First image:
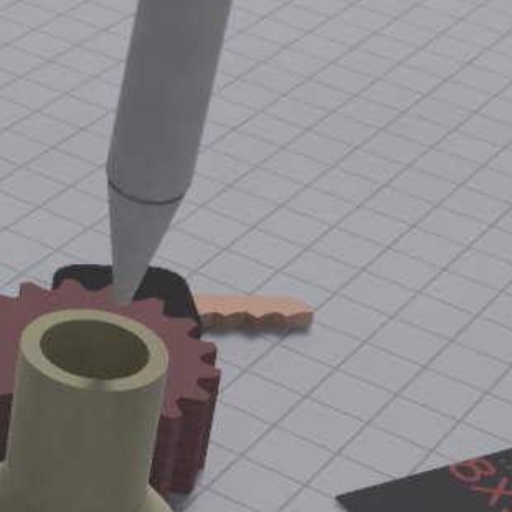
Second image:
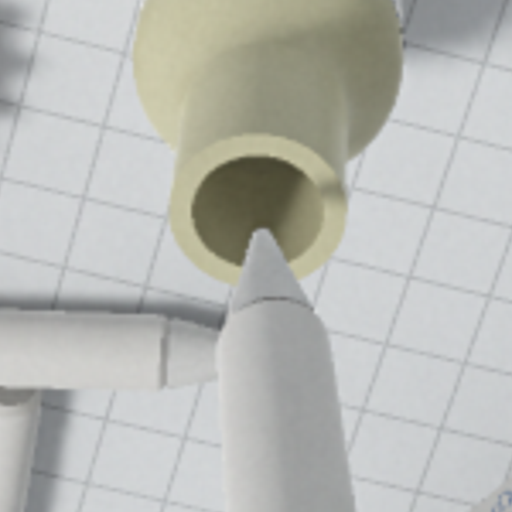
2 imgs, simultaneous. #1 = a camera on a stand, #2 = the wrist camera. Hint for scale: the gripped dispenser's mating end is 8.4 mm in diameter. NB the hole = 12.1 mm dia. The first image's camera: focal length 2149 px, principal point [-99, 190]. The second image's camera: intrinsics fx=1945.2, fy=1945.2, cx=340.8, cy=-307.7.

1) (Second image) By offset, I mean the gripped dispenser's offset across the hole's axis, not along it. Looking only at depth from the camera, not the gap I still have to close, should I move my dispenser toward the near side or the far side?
Toward the far side.
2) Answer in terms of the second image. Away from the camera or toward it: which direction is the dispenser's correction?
Away from the camera.
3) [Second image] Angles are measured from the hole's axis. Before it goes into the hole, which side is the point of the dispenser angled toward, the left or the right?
It's angled toward the left.
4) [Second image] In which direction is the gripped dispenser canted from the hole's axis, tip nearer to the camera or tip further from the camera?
Further
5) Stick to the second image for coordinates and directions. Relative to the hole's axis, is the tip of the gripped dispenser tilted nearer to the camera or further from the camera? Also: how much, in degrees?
Further, 4°
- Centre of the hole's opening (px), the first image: [94, 348]
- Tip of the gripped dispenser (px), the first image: [122, 301]
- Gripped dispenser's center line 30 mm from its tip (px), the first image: [171, 65]
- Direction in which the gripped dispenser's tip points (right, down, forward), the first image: [-0.11, 0.81, 0.57]
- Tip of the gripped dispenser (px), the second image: [262, 237]
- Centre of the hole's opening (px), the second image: [257, 212]
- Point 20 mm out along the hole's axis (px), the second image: [248, 354]
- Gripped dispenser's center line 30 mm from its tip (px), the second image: [285, 457]
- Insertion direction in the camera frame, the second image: [0.00, -0.32, 0.95]
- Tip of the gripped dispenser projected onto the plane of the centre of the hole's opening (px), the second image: [265, 190]
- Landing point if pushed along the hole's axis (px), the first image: [113, 357]
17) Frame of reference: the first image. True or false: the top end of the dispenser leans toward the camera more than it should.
True
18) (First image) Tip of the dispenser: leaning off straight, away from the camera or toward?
Away
